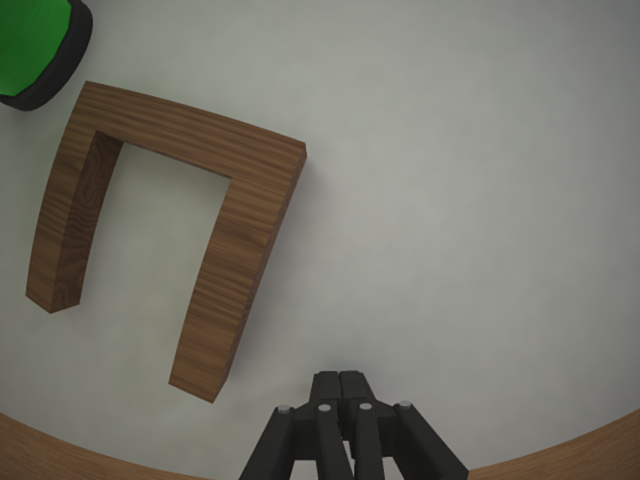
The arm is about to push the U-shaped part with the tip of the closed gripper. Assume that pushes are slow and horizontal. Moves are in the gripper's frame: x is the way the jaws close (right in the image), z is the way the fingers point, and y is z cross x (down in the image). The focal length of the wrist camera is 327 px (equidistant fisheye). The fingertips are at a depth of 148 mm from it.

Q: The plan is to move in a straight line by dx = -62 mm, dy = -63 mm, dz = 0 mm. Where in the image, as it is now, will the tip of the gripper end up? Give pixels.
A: (204, 263)

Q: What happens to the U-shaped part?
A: It slides along with almost no turn.

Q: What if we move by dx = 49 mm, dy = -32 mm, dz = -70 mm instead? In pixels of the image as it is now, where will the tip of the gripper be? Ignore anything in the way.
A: (517, 390)

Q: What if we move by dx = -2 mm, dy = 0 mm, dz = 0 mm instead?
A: (333, 391)
